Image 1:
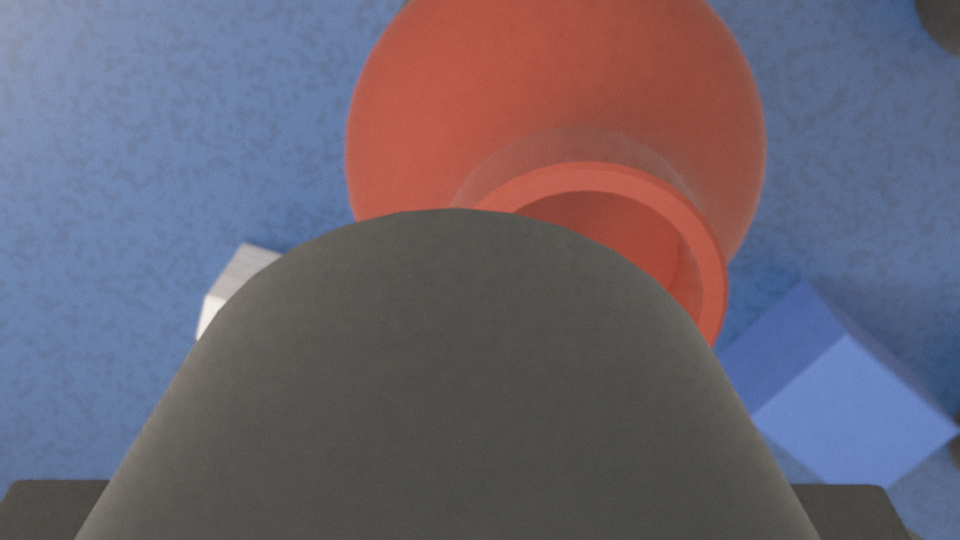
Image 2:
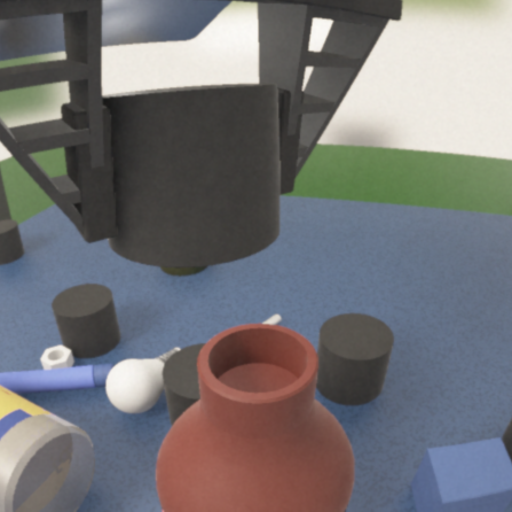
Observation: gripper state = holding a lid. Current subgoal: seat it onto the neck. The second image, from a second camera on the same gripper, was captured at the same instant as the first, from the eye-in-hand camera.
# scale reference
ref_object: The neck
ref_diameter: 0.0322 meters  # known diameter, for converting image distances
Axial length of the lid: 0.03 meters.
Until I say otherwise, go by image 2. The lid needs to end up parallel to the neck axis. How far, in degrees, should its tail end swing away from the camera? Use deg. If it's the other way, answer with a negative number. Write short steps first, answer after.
Leading end at (193, 231)
30 mm back along its center line: (183, 90)
If it were straight, that would be at (180, 90)
The difference has a component of 0.8 px further from the camera
At about 0.54 px/mm, that's 0.8 / 0.54 = 1.5 mm
Its tail end leans asin(1.5 / 30) = 3° that way, so its leading end points nearer to the camera
Answer: -3
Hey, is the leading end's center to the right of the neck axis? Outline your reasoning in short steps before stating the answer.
Leading end at (193, 231), neck at (258, 357)
Gap along the axis ≈ 37.7 mm
Pushed straight on, it lands at (205, 363)
Its miss has a component of 52.7 px to the left
Scale that way ≈ 3.82 px/mm
Offset = 52.7 / 3.82 = 13.8 mm
Answer: No
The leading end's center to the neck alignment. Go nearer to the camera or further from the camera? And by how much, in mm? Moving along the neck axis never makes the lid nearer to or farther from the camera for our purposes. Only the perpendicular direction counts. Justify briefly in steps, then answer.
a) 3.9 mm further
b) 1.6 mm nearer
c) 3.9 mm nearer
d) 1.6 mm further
Image 2: leading end at (193, 231), neck at (258, 357)
Image 1: leading end at (453, 472), neck at (581, 304)
Let g be the gap along the axis, d the offset away from image 2's camera, and s the offset to the right in image 2
s ≈ -13.8 mm
In image 2 it looks 26.9 mm out along the axis: 0.76 g + 0.65 d + 0.05 s = 26.9
In image 1 it looks 9.3 mm out along the axis: 0.46 g - 0.6 d + 0.65 s = 9.3
Solving: g = 37.7 mm, d = -1.6 mm
Answer: d
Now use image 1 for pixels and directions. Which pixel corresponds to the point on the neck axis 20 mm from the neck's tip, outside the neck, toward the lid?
(602, 407)
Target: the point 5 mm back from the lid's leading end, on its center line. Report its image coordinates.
(452, 522)
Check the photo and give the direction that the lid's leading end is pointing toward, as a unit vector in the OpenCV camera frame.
[-0.02, -0.38, 0.92]
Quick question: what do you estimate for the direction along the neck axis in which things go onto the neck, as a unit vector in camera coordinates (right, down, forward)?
[0.02, -0.41, 0.91]
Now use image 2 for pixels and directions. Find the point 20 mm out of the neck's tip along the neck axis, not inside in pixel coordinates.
(258, 293)
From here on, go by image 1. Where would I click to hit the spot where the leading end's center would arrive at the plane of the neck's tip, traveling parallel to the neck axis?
(468, 249)
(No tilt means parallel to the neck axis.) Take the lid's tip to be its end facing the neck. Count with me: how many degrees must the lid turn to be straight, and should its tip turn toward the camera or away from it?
2 degrees, toward the camera.
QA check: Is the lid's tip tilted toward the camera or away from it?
The tip is tilted 2° away from the camera.
